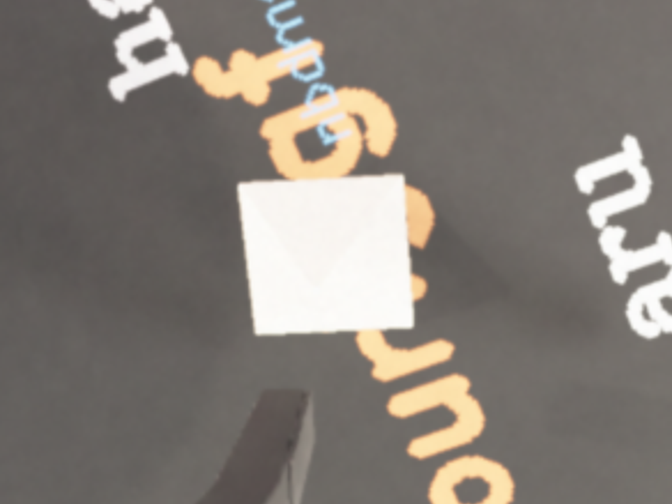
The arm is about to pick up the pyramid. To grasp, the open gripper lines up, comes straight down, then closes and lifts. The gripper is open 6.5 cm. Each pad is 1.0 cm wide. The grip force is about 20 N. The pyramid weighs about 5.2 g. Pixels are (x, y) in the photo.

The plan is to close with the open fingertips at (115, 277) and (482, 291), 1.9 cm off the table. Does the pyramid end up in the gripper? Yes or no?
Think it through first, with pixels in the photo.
Way in: clear.
Between the pads: nothing. They close 0.3 cm short of it.
Answer: No
